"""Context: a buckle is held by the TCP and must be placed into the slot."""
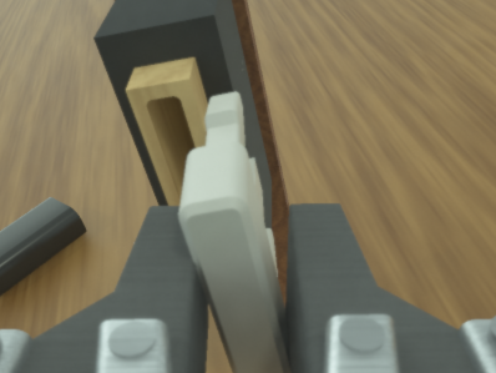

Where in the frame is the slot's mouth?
(190, 184)
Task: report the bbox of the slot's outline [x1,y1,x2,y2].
[144, 95, 228, 256]
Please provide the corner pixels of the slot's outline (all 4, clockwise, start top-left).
(144, 101), (179, 95), (228, 252), (199, 256)
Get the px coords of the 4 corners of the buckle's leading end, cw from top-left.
(208, 97), (239, 91), (274, 241), (249, 246)
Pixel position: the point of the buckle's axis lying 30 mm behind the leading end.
(246, 281)
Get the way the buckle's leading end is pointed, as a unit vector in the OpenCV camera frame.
[-0.03, -0.60, 0.80]
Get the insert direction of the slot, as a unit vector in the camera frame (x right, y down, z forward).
[0.02, -0.66, 0.75]
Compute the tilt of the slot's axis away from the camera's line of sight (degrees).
36 degrees
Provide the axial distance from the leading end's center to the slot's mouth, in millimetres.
2.8 mm
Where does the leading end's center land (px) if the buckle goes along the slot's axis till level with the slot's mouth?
(245, 167)
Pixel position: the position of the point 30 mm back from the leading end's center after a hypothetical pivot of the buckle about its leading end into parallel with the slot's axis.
(237, 292)
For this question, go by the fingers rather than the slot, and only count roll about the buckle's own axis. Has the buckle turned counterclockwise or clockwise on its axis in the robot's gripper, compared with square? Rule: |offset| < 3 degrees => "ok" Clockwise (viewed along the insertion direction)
counterclockwise
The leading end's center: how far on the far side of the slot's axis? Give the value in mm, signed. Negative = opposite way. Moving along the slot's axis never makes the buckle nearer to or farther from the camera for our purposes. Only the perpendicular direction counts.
-5.6
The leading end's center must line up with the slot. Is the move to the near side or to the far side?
far side
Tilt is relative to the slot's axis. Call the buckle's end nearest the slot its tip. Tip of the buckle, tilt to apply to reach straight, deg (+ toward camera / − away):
5°
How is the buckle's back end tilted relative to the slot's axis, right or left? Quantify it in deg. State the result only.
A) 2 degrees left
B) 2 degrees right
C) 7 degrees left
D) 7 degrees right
B
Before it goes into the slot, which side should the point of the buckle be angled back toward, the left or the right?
It should be angled back toward the right.
